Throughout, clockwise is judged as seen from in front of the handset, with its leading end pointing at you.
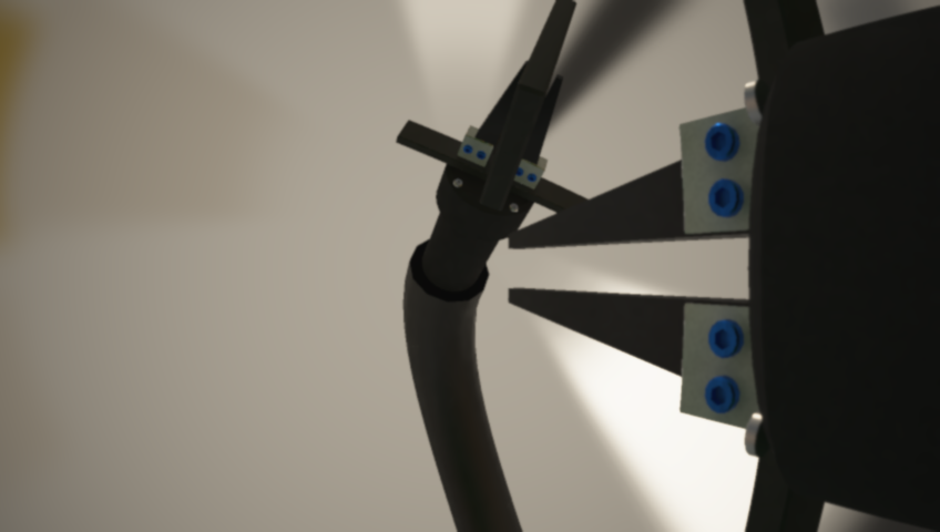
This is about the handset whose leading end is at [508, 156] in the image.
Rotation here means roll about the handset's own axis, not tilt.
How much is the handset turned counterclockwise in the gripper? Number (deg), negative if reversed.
5
